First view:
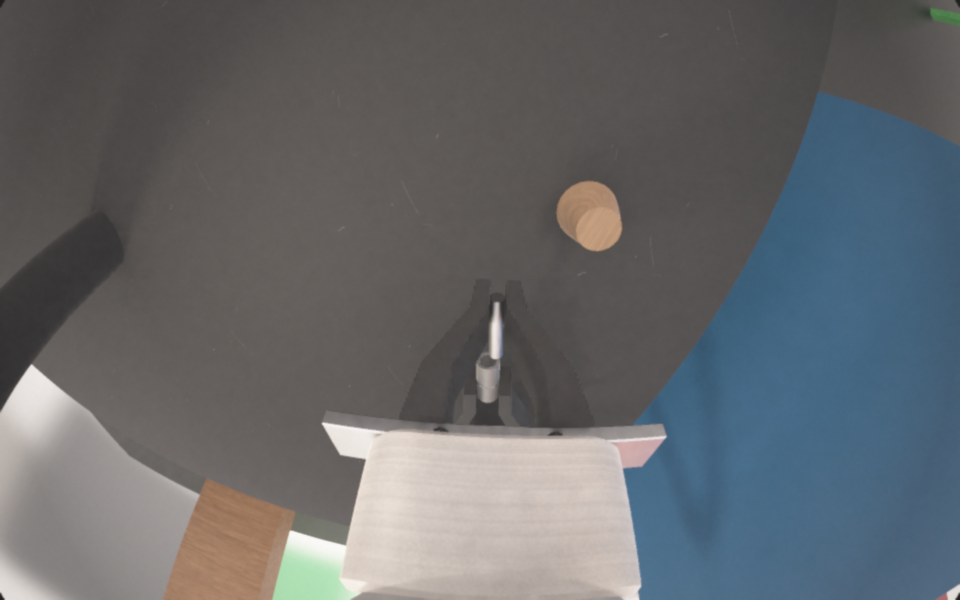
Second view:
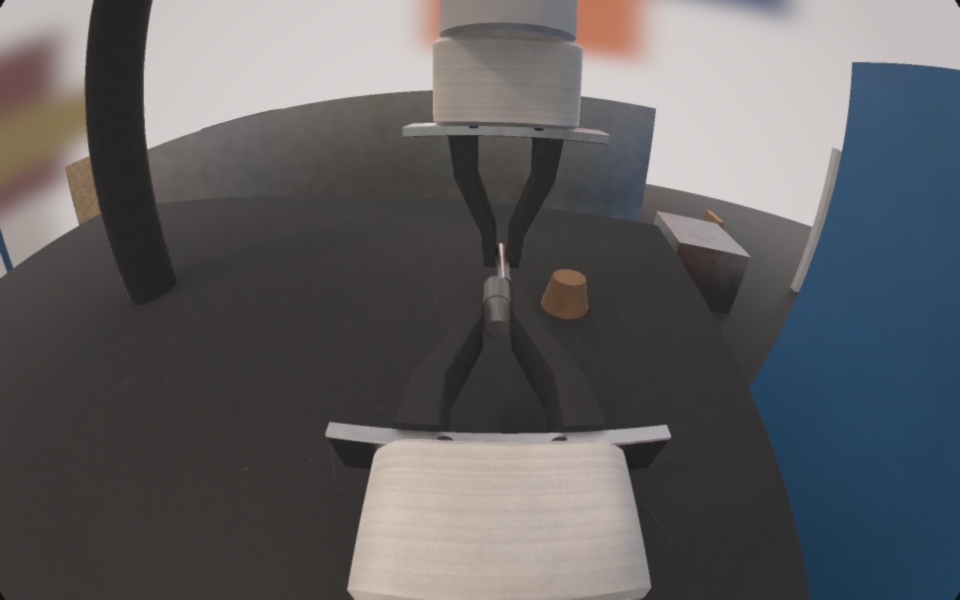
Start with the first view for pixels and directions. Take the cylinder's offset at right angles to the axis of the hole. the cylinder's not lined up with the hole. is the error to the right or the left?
to the right
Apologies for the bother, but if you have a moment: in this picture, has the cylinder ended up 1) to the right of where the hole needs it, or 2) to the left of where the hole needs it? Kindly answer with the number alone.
1
